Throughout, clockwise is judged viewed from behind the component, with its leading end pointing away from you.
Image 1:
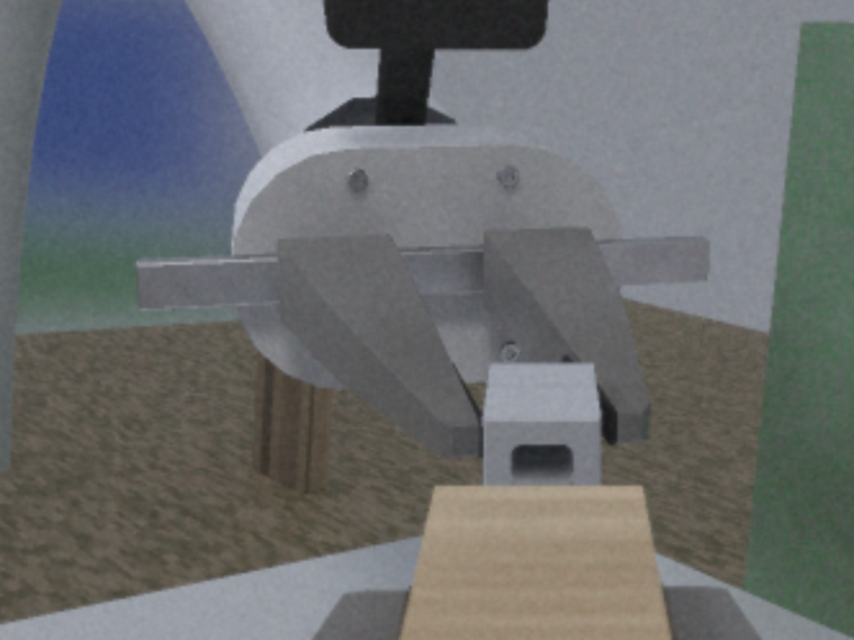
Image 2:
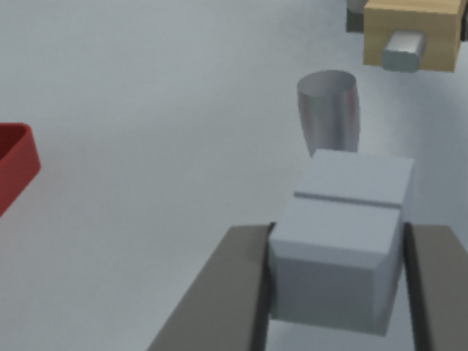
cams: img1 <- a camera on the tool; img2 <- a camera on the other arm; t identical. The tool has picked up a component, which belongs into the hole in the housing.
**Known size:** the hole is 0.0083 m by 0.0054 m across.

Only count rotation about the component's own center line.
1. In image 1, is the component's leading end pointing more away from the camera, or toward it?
Away
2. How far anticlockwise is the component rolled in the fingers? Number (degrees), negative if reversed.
0
